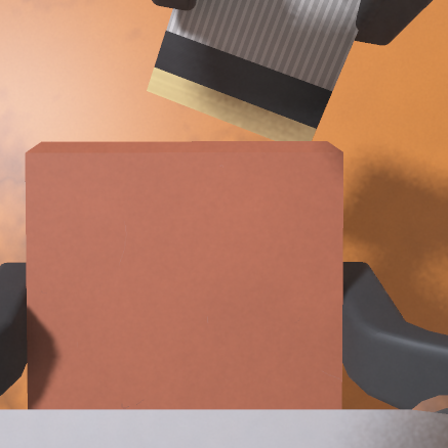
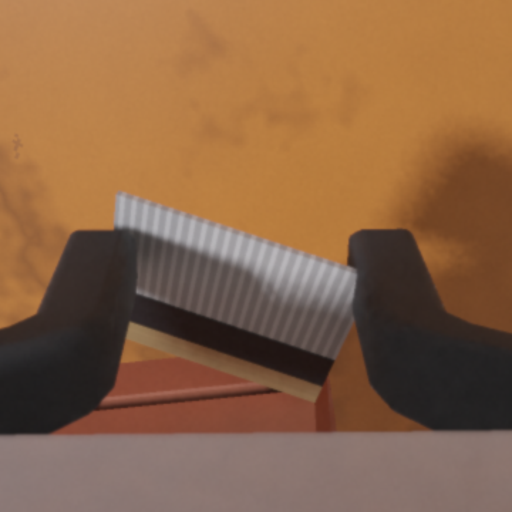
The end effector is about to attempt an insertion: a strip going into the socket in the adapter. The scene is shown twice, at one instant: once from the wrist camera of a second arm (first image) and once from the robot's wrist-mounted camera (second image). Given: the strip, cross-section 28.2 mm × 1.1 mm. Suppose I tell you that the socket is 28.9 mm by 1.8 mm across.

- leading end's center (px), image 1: (225, 121)
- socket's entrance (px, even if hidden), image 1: (196, 156)
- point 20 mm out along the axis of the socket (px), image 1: (196, 34)
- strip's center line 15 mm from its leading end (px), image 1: (259, 28)
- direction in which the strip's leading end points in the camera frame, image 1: [-0.33, 0.89, 0.32]
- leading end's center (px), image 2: (210, 363)
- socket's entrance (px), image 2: (184, 395)
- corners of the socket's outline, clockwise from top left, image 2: (80, 401), (293, 379), (293, 389), (77, 411)
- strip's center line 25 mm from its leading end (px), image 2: (243, 239)
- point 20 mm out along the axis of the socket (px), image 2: (151, 272)
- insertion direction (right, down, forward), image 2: [0.15, 0.85, 0.50]
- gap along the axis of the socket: 5.7 mm
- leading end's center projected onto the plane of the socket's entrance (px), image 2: (218, 396)
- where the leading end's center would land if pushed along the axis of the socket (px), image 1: (225, 156)
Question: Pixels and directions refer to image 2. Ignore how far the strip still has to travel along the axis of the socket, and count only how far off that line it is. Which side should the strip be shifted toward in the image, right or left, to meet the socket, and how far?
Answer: Left, 4.2 mm
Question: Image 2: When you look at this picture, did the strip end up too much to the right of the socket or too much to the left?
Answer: right
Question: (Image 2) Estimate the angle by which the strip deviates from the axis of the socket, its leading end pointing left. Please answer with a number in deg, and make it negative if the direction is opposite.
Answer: 14
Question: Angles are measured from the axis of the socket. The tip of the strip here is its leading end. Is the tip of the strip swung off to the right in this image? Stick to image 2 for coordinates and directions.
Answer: No.
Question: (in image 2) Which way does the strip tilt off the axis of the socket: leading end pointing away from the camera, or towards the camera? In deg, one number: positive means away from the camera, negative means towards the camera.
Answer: 22
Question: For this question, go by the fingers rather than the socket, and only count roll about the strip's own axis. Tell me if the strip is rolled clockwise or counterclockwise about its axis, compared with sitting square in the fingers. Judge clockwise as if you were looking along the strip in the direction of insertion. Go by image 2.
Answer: clockwise
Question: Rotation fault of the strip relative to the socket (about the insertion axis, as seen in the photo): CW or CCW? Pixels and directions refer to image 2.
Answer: CW
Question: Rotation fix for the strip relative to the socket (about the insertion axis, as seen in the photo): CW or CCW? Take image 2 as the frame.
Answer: CCW
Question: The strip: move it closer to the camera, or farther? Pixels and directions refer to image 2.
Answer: Farther
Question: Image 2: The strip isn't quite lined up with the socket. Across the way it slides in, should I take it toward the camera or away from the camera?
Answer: away
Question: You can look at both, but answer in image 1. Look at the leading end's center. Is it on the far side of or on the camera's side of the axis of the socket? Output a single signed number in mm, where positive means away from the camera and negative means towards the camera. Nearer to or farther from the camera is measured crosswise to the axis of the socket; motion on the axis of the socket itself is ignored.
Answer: -0.6
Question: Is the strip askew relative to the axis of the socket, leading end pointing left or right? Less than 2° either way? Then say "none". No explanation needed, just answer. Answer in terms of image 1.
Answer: left
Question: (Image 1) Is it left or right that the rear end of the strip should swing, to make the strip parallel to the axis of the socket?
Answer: left
